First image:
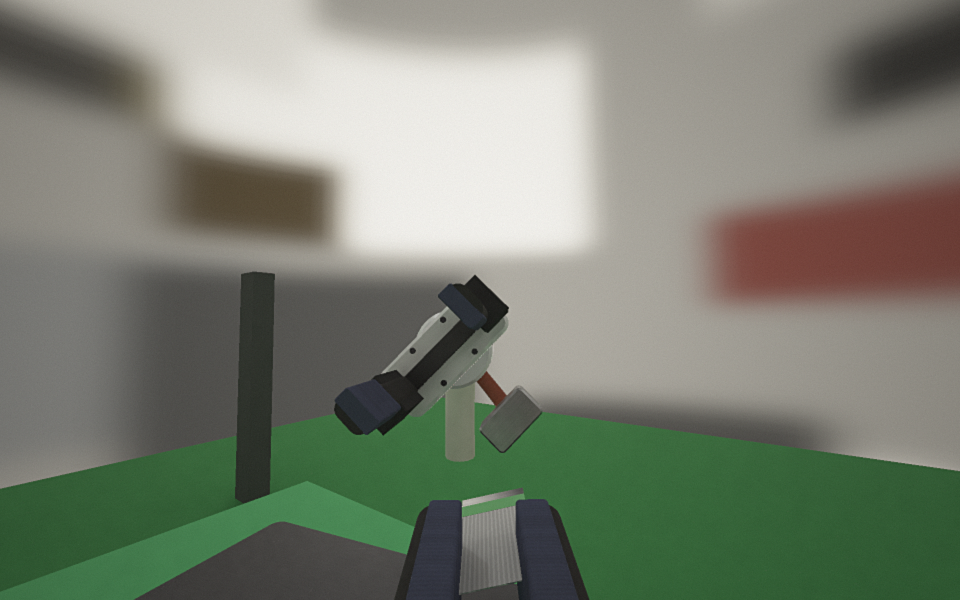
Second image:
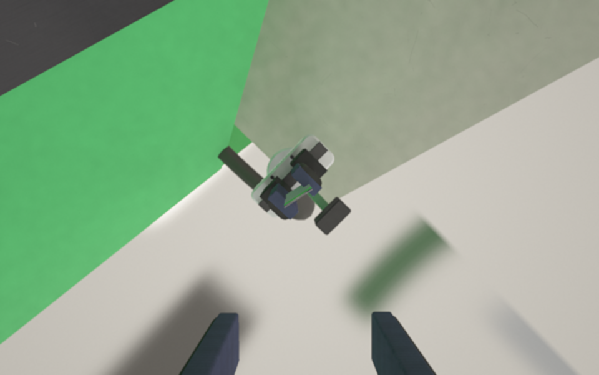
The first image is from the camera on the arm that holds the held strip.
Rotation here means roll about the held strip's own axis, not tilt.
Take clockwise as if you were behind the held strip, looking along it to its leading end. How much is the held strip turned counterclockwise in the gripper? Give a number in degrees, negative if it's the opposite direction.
12.1

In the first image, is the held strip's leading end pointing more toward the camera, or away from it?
Away
